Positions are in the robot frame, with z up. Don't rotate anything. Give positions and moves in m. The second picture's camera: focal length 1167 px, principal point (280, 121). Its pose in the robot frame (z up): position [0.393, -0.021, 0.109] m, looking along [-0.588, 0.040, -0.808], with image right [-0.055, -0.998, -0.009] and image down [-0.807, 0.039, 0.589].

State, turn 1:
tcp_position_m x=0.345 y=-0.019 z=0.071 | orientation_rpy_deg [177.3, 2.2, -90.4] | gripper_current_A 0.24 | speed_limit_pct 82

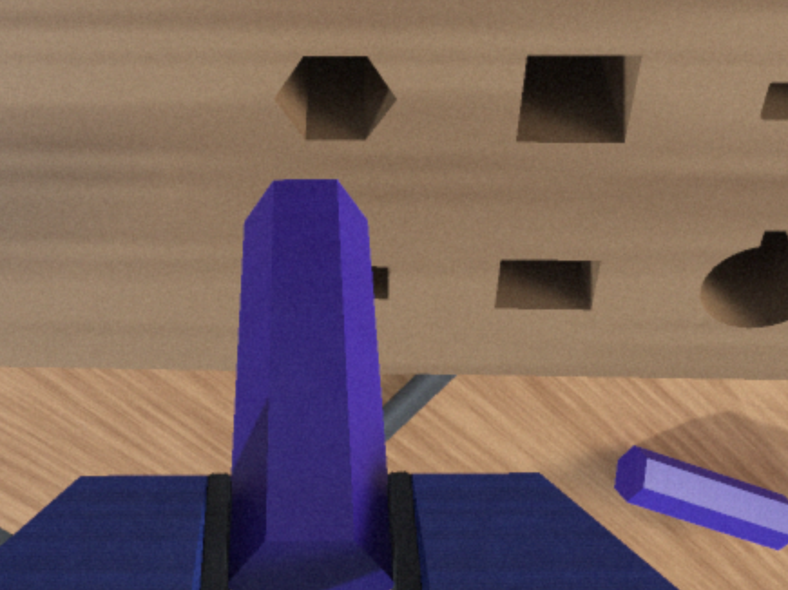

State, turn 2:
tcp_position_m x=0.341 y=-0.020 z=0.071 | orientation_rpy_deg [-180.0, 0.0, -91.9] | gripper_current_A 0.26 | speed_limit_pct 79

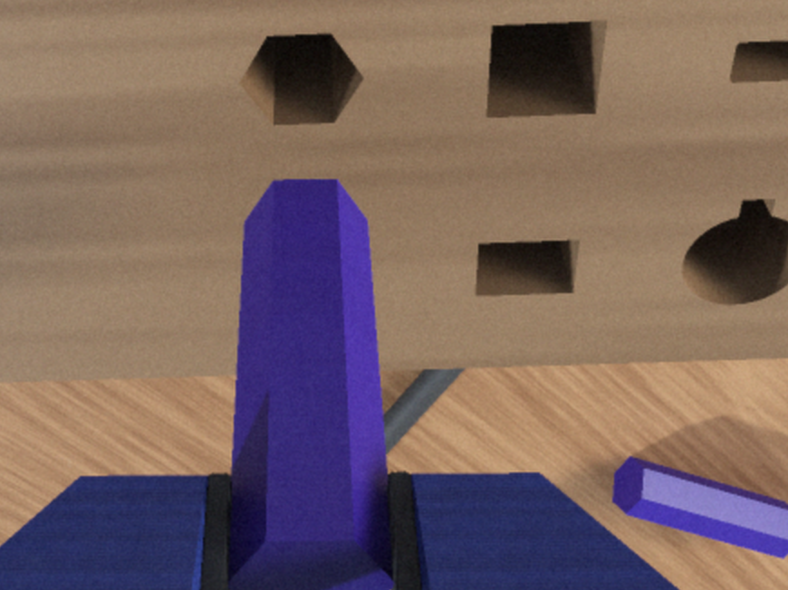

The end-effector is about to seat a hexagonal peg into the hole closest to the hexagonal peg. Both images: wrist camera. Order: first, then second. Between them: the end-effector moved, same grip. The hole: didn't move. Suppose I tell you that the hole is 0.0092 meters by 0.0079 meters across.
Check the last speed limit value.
79%
